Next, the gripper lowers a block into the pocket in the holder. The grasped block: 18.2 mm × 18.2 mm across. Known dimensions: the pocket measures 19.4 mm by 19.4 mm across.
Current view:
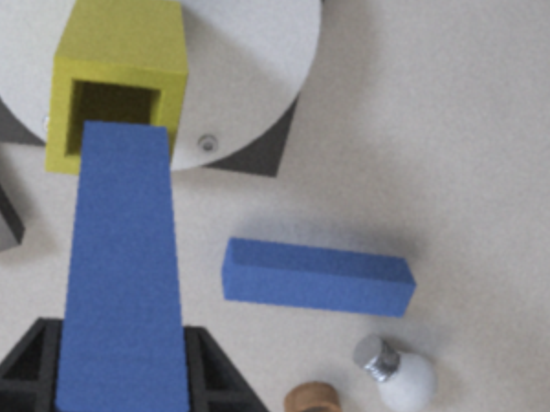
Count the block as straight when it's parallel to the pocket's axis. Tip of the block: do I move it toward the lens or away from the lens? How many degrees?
Away from the lens, 3°
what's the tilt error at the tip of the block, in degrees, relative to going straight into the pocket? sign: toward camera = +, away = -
+3°
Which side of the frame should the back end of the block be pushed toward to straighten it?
Left
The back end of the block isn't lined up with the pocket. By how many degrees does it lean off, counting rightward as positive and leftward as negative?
+2°
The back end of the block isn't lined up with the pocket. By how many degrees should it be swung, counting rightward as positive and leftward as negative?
-2°
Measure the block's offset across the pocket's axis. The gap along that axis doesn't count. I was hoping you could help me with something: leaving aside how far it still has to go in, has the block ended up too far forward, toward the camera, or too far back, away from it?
back
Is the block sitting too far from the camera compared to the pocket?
Yes
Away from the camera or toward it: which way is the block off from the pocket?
away
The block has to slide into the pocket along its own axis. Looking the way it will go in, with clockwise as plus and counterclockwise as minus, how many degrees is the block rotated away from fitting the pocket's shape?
-3°
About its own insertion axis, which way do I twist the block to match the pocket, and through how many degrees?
Clockwise, through 3 degrees.
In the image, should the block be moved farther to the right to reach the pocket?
No
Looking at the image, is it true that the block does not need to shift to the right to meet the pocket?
Yes
